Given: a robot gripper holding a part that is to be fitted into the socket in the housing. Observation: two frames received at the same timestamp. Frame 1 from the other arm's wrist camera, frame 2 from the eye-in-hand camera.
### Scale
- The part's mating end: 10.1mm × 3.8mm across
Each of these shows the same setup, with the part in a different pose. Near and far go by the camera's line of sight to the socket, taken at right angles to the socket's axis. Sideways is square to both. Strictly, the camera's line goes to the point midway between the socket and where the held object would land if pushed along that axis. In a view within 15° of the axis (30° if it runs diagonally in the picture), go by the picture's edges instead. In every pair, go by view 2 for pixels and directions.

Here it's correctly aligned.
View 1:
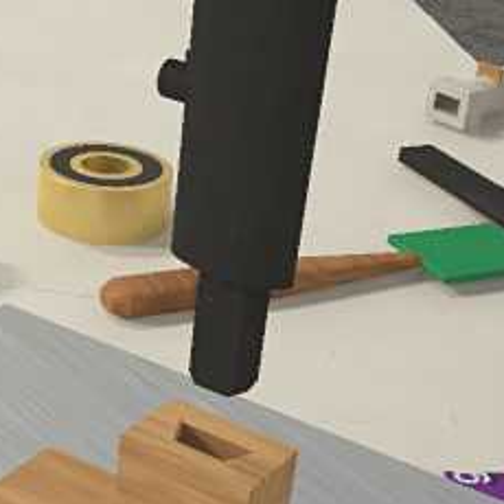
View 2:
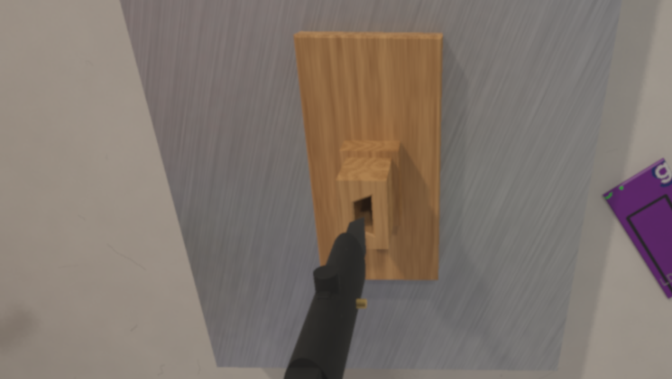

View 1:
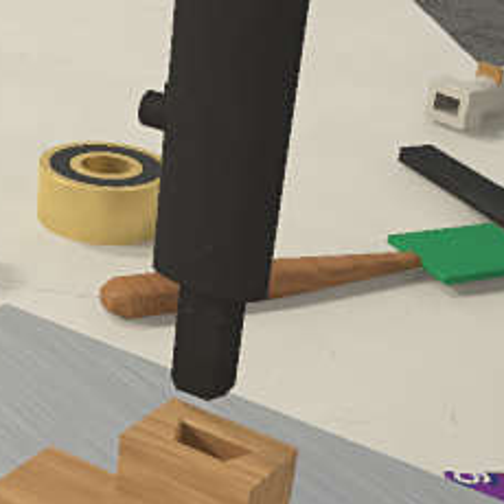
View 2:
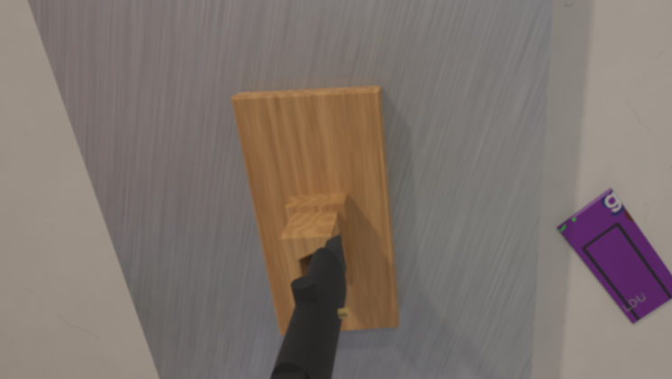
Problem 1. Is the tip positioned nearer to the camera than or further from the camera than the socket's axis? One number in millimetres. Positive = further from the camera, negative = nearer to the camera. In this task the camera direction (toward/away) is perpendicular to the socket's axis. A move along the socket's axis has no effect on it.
-9.9
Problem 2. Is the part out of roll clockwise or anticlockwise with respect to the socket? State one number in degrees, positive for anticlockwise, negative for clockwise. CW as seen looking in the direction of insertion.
3
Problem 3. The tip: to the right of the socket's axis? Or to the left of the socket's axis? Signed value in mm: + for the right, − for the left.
4.8
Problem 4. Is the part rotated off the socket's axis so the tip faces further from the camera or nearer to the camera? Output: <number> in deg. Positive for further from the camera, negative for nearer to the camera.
0
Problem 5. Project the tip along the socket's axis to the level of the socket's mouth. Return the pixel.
(337, 245)

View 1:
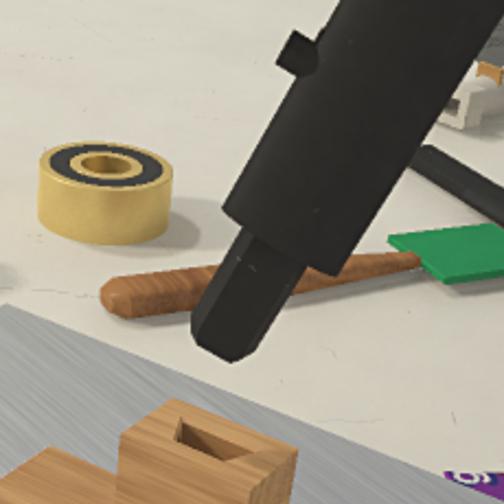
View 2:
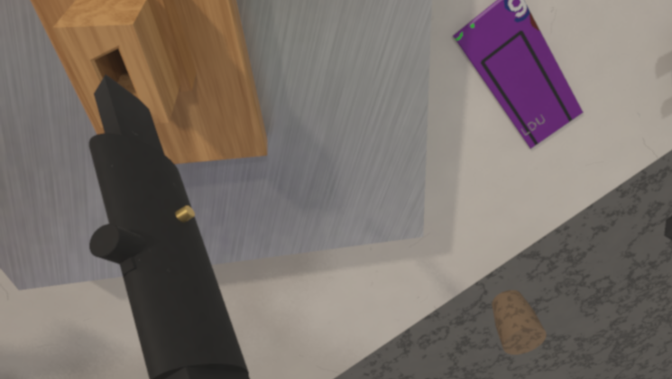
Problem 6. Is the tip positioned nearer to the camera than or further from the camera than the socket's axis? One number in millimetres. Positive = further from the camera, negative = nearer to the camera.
-4.5
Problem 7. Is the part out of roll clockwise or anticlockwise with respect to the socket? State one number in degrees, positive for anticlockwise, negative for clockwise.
24
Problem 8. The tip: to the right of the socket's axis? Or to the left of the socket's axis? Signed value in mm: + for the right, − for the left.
0.9
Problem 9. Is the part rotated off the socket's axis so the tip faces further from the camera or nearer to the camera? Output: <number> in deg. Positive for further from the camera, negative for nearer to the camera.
-4
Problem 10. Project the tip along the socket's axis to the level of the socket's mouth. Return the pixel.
(129, 63)

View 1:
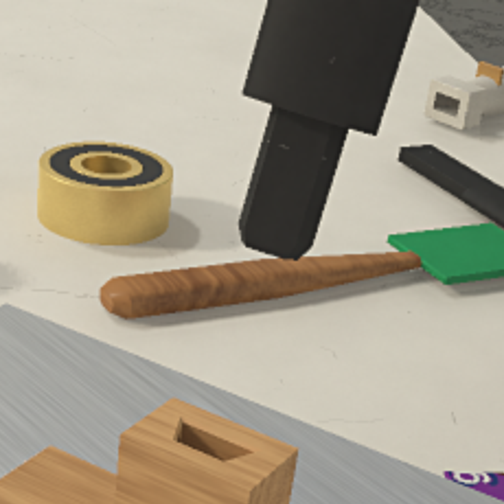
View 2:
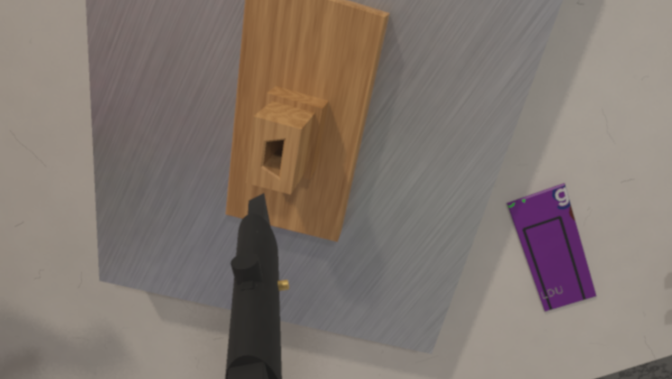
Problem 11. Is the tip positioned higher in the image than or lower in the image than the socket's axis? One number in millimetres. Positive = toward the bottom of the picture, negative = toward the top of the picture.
3.6
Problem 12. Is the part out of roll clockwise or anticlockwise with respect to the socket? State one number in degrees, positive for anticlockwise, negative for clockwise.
15
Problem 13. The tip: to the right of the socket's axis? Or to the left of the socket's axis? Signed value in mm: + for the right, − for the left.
4.1
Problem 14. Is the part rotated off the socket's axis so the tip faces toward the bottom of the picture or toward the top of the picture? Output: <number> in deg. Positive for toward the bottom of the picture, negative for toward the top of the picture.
-6
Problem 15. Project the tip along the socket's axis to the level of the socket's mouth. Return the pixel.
(288, 168)

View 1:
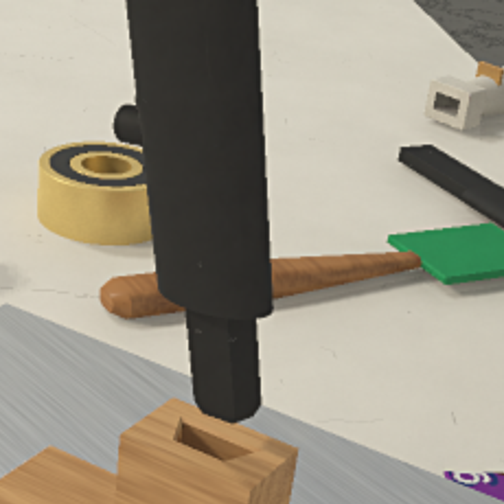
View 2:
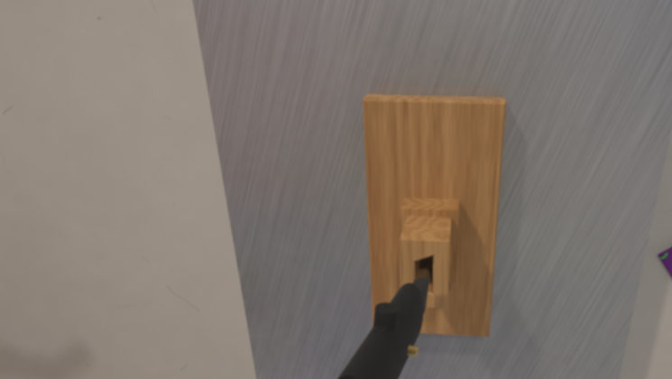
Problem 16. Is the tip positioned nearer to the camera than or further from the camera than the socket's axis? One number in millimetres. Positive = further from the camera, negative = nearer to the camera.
1.6
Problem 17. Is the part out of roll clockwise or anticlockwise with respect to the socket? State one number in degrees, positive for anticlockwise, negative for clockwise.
-6
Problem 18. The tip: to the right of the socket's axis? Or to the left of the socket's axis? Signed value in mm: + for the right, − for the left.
0.3
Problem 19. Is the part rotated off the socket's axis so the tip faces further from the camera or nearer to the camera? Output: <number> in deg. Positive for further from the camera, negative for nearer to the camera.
7
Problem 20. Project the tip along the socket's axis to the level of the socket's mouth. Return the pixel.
(423, 280)

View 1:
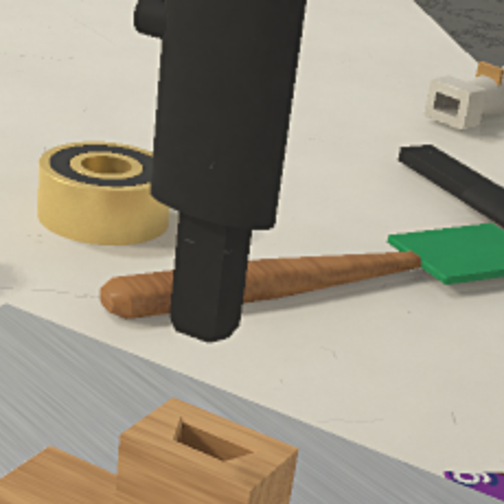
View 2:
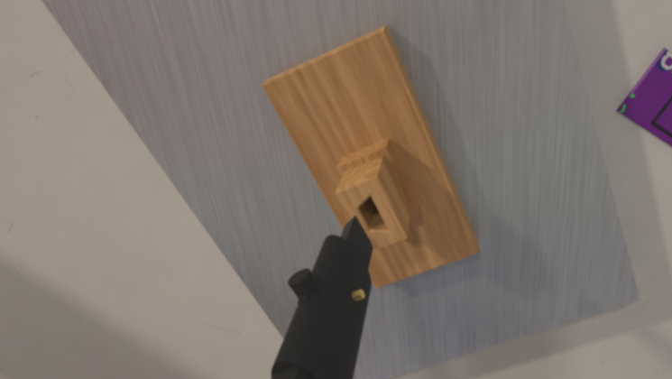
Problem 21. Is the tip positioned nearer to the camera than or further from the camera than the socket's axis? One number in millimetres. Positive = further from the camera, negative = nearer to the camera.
-2.9
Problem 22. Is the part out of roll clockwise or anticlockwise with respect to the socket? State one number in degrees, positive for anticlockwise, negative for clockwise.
2
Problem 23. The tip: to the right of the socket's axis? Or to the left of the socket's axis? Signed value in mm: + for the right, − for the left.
-2.4
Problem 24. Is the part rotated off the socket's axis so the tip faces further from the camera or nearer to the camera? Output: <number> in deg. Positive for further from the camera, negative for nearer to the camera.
0
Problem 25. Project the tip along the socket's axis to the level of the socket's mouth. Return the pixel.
(365, 205)
